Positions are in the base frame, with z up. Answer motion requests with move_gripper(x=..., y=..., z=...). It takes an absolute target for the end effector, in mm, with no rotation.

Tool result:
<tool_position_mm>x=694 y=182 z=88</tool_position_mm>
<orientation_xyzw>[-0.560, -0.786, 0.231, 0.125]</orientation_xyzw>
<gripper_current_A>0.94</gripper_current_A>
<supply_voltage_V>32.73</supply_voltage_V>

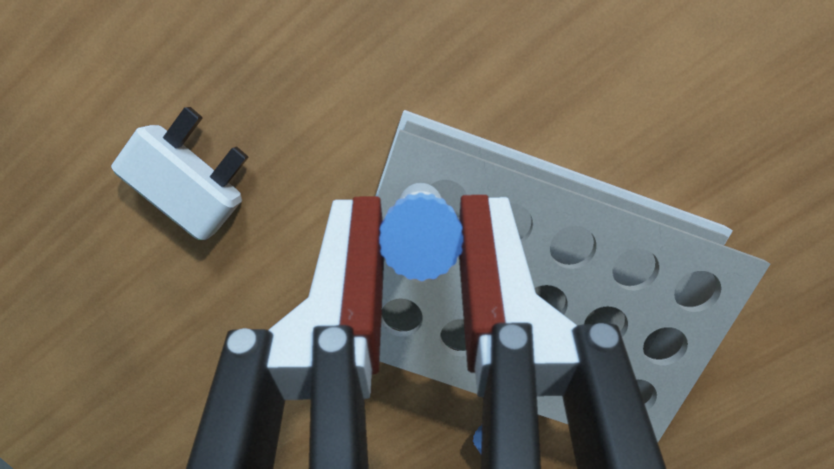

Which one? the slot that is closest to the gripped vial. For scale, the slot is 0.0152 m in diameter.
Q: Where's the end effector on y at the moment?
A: 182 mm
